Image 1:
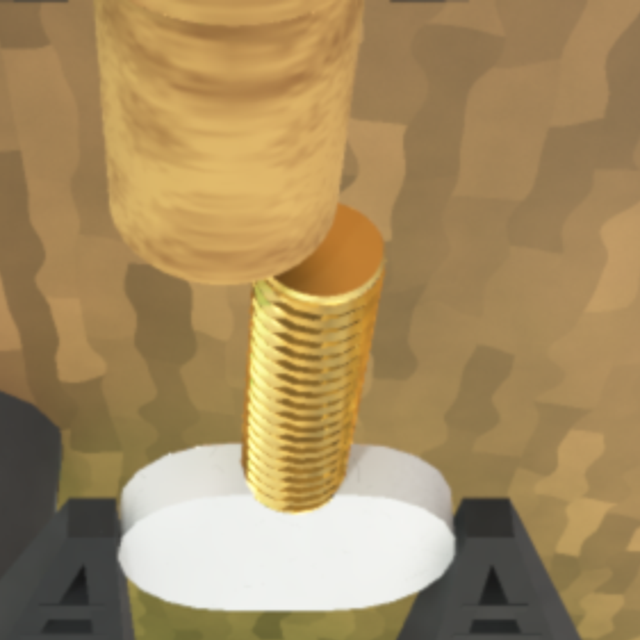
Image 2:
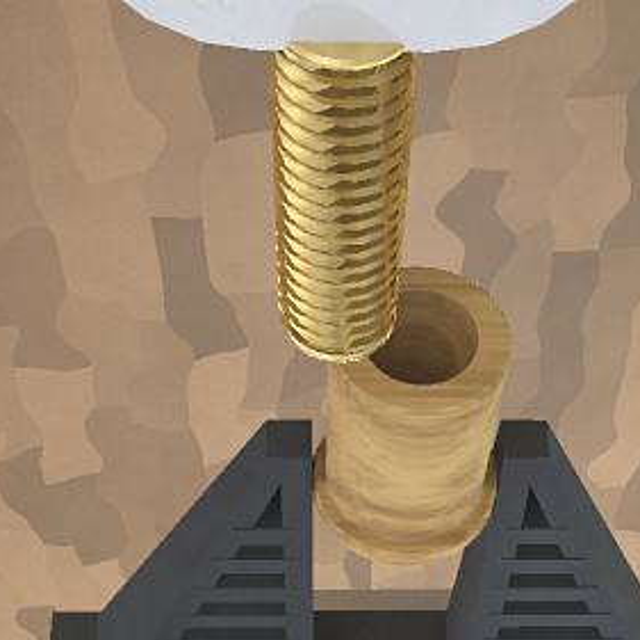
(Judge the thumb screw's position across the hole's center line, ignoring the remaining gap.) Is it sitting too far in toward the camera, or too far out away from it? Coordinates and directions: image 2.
Too far in toward the camera

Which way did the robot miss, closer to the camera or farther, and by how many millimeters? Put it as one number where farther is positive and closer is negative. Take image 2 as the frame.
-1.6 mm

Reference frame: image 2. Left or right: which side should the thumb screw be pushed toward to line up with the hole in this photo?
right
